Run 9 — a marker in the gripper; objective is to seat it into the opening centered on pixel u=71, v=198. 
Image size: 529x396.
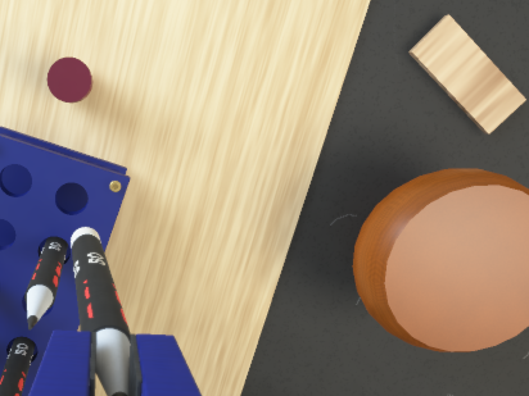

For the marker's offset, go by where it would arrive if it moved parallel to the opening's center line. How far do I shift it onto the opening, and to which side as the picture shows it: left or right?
7.7 mm to the left
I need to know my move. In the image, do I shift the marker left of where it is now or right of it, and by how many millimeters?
Left of it, 7.7 mm
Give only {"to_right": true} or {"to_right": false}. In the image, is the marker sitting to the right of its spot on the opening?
{"to_right": true}
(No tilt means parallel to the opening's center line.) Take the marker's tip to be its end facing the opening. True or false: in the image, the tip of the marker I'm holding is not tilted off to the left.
False
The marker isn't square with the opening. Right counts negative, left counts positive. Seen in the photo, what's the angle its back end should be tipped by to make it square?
5.4°
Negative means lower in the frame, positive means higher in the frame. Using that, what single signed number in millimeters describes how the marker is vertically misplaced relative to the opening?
-8.4 mm
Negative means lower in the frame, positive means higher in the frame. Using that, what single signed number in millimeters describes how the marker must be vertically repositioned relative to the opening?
+8.4 mm
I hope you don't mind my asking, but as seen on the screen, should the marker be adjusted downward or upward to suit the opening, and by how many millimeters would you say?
Upward, 8.4 mm
